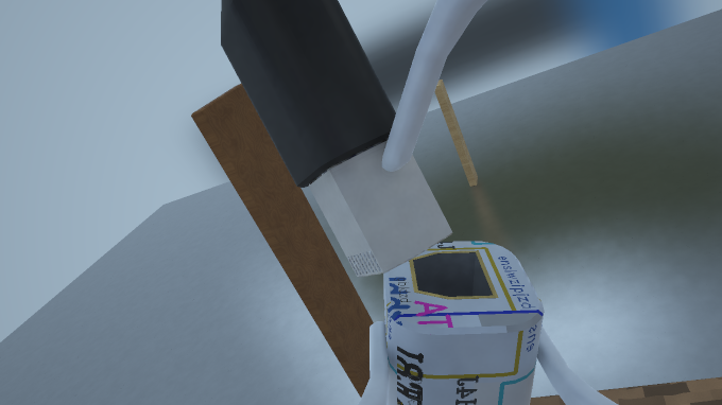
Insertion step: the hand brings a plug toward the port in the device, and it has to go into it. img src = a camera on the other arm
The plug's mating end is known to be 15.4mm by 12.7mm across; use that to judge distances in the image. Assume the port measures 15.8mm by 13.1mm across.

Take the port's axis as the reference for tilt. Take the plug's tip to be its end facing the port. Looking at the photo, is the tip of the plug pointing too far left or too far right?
It's pointing too far right.

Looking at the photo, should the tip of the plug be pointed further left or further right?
It should be pointed further left.

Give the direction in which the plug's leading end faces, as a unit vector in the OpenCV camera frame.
[0.47, 0.88, 0.07]

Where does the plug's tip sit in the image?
(400, 257)

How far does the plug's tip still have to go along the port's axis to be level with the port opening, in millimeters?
9.7 mm

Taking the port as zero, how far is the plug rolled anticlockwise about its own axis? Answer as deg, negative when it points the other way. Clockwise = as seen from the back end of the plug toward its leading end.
31.7

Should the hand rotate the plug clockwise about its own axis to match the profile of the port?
yes

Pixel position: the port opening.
(449, 273)

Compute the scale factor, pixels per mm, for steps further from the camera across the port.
2.7

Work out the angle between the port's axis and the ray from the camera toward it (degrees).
58.8°

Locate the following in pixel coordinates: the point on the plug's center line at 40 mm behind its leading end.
(284, 37)

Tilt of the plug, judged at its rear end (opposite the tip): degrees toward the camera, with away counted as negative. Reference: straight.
-18.9°

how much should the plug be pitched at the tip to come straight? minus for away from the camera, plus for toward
-18.9°

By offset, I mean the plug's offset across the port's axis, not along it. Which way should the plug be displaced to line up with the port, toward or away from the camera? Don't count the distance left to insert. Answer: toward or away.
away
